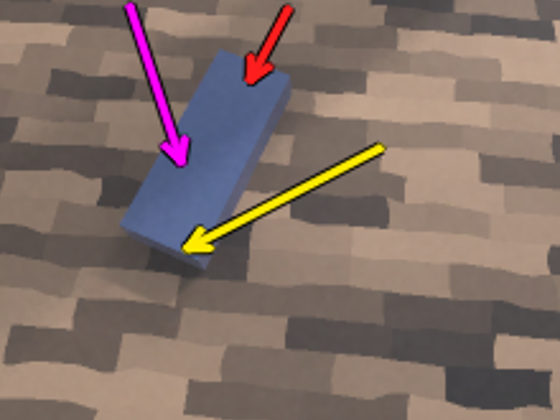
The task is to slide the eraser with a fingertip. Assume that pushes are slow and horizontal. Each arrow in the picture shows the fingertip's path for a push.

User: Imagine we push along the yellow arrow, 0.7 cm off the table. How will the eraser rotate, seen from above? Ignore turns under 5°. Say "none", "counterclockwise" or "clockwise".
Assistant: clockwise
